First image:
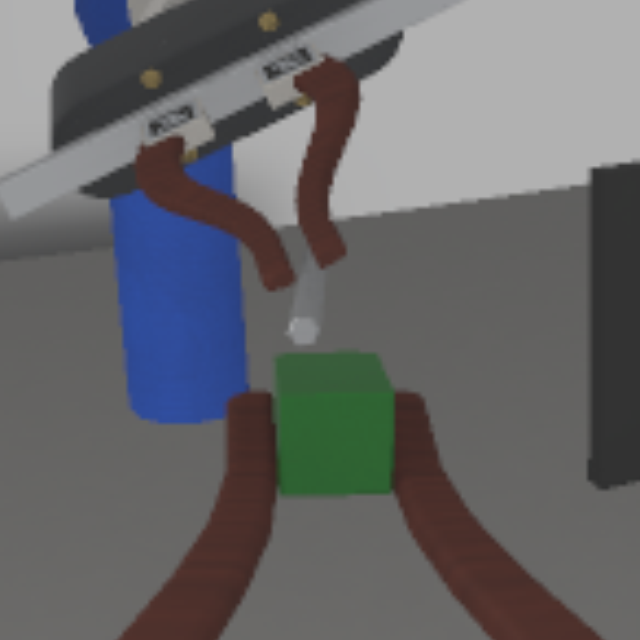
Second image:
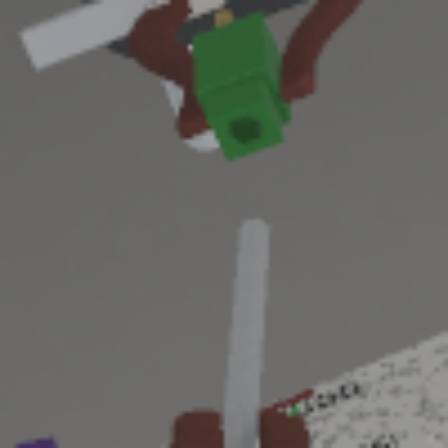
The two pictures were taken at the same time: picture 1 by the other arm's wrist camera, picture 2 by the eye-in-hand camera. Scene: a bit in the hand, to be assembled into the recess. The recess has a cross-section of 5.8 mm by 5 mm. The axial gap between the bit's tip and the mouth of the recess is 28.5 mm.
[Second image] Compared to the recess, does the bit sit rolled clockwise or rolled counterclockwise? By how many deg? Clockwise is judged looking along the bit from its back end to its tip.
Hard to tell from this view: somewhere between 23 degrees clockwise and 5 degrees counterclockwise. A closer look or another angle would help.

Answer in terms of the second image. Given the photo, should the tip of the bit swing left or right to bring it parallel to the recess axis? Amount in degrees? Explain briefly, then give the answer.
Tip at (254, 229)
30 mm back along its center line: (243, 371)
If it were straight, that would be at (263, 367)
The difference has a component of 20.3 px left
At about 7.53 px/mm, that's 20.3 / 7.53 = 2.7 mm
Its back end leans asin(2.7 / 30) = 5° that way, so its tip points right
=> 5 degrees left
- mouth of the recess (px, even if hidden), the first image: (320, 385)
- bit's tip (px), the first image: (303, 331)
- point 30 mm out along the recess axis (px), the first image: (307, 336)
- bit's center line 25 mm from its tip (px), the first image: (309, 299)
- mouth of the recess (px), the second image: (245, 131)
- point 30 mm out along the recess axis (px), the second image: (253, 242)
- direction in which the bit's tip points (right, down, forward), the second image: [0.11, -0.58, 0.81]
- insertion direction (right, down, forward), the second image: [0.03, -0.55, 0.83]
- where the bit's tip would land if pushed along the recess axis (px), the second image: (246, 125)
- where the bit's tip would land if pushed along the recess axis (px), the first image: (316, 378)
